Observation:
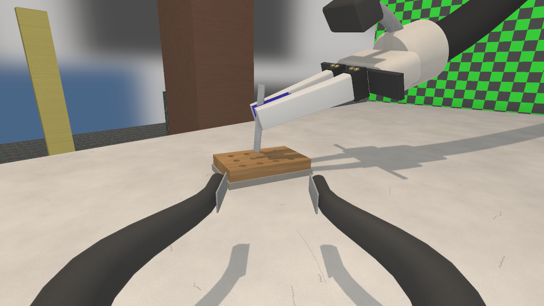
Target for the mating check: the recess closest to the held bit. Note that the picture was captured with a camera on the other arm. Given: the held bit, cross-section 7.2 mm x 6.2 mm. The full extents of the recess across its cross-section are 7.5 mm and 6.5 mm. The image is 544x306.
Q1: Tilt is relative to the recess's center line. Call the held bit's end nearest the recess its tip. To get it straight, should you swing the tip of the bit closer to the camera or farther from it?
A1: closer

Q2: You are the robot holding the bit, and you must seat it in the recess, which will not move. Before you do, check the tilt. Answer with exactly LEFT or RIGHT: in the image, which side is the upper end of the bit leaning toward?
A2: RIGHT

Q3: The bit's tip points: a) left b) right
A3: a

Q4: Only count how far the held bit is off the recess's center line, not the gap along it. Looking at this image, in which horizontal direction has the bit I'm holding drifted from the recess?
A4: To the right.

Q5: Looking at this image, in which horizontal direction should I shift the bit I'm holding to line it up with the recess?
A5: To the left.
